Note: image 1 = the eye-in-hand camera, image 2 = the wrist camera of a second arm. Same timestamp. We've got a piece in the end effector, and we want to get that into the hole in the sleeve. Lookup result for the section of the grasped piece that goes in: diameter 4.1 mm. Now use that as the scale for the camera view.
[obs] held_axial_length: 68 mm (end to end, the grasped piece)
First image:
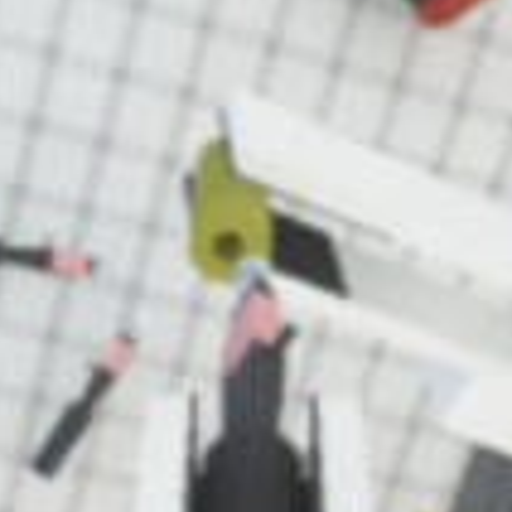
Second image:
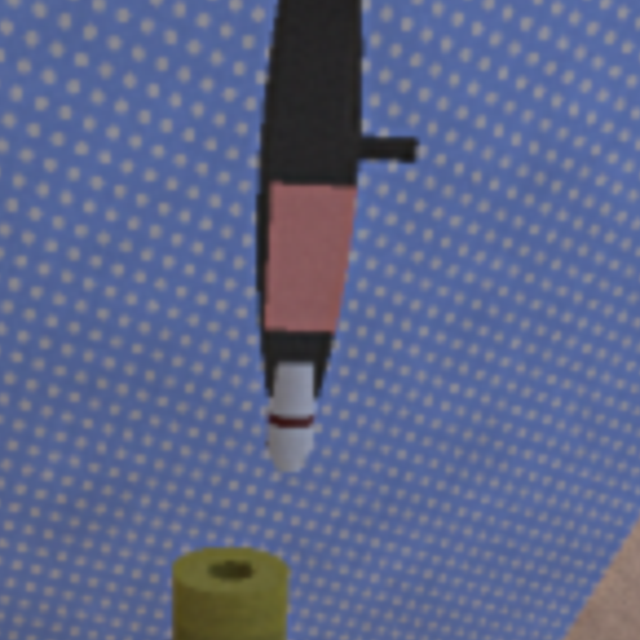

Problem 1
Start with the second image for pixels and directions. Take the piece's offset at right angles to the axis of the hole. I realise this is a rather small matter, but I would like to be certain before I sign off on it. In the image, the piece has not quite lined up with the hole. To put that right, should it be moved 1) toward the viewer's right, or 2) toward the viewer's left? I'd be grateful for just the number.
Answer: 2
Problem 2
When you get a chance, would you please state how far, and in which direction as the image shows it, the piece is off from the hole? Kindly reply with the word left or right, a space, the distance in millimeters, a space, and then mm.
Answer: right 4.7 mm
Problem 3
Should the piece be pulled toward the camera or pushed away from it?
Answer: pushed
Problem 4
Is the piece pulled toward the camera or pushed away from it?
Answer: pulled
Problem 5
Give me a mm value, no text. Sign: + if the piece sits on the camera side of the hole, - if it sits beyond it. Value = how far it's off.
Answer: 1.1
